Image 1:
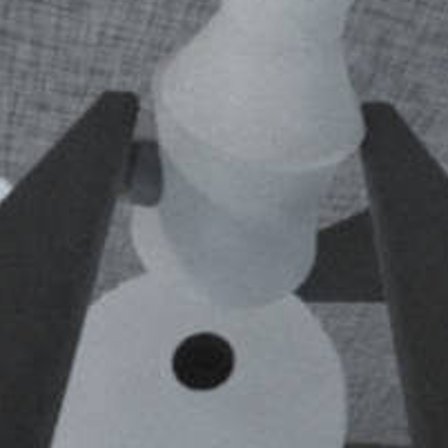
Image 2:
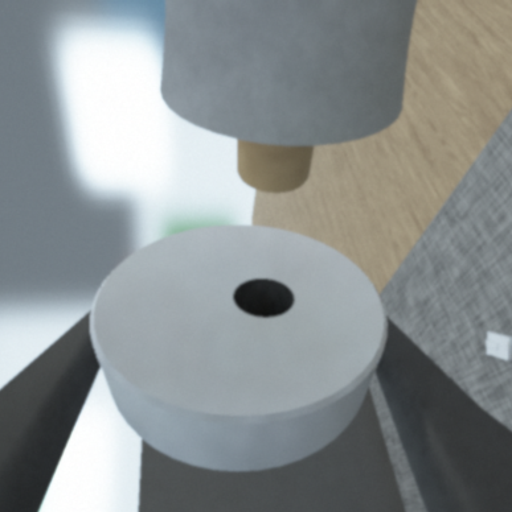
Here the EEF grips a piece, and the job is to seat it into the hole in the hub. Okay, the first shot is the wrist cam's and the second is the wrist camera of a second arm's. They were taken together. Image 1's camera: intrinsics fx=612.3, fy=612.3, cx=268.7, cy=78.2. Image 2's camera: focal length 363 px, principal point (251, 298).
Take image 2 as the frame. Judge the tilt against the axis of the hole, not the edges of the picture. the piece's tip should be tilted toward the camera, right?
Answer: yes

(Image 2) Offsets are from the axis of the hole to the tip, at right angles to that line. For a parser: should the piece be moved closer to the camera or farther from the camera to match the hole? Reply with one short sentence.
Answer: It should be moved farther from the camera.

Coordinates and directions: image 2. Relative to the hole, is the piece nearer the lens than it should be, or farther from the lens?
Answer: Nearer
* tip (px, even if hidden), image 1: (212, 275)
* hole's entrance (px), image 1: (203, 360)
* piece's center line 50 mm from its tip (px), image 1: (277, 33)
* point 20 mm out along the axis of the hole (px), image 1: (202, 297)
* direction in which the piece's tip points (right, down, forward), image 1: [-0.22, 0.82, 0.54]
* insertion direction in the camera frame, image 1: [-0.05, 0.83, 0.55]
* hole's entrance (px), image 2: (263, 296)
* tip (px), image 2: (272, 173)
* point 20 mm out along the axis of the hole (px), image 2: (270, 206)
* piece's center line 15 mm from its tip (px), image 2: (283, 63)
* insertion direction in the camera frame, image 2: [-0.03, 0.76, 0.64]
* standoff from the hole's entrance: 26.5 mm
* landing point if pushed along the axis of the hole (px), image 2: (263, 302)
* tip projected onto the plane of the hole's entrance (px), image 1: (212, 361)
